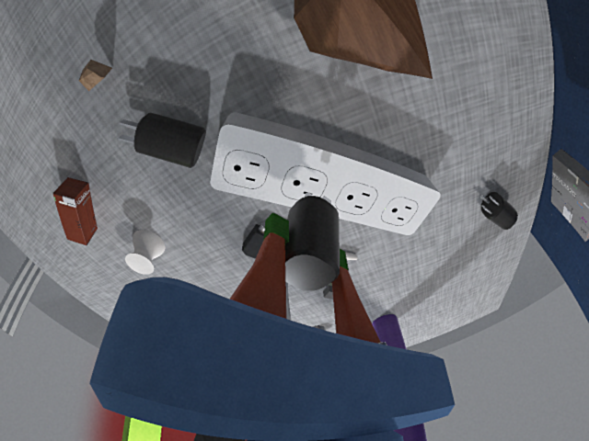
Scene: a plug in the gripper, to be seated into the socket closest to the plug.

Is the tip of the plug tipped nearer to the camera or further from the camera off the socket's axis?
further

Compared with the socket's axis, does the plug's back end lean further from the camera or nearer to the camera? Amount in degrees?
3° nearer

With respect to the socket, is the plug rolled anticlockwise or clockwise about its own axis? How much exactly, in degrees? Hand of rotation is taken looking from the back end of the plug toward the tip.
18° clockwise

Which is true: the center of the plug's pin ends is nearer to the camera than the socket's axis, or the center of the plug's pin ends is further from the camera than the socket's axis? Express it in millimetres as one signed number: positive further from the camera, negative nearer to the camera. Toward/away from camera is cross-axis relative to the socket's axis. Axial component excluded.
2.2

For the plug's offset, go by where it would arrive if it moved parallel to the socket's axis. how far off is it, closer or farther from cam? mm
farther, 2.2 mm

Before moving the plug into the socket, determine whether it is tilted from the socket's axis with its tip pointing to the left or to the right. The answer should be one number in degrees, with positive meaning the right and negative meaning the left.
9
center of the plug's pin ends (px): [315, 200]
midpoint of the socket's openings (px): [304, 184]
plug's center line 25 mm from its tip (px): [312, 223]
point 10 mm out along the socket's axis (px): [305, 192]
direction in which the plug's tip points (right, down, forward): [0.12, -0.63, 0.77]
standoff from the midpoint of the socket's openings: 17.2 mm
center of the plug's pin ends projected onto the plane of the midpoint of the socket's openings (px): [312, 186]
